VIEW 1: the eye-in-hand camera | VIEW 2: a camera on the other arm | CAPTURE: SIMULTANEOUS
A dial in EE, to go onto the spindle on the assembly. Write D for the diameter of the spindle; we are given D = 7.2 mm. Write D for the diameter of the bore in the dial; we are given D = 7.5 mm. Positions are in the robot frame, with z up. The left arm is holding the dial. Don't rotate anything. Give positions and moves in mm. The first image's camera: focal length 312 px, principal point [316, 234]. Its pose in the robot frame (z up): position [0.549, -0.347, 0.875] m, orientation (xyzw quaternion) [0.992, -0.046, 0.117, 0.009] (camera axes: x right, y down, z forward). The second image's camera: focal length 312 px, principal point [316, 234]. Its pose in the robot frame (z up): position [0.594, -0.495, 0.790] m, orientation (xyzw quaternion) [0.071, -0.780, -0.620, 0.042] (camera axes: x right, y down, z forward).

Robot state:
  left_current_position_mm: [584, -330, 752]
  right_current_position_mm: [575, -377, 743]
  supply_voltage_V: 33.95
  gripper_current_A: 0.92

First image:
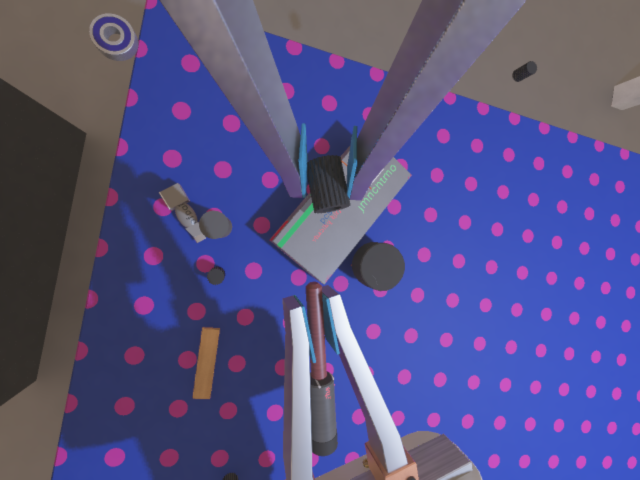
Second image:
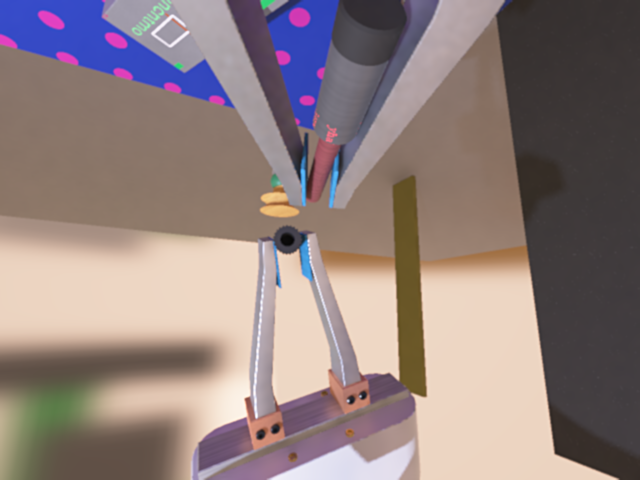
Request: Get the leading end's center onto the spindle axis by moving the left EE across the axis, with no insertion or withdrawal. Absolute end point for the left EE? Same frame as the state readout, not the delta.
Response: [576, -329, 744]

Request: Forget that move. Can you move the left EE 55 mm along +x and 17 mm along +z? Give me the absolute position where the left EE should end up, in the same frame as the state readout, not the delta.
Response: [639, -330, 769]
